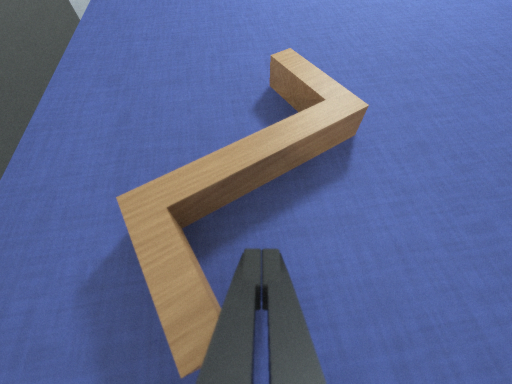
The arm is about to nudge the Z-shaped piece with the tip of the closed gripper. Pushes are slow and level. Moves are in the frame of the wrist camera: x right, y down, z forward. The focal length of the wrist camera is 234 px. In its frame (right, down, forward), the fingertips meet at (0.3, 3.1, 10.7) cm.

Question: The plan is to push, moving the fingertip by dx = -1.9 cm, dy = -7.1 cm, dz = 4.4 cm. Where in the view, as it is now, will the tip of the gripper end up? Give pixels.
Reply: (230, 129)

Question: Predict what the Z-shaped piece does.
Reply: It slides, and turns clockwise by about 20° (seen from above).

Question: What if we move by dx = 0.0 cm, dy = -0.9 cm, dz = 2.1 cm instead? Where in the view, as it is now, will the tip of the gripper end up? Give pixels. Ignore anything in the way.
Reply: (260, 232)

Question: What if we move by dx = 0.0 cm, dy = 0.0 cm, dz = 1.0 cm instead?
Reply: (261, 253)

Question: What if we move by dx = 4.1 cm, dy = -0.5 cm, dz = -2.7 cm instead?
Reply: (382, 268)

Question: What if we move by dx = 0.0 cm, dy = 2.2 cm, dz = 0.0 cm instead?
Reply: (261, 307)

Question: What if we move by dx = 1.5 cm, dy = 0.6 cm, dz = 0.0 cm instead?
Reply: (295, 271)
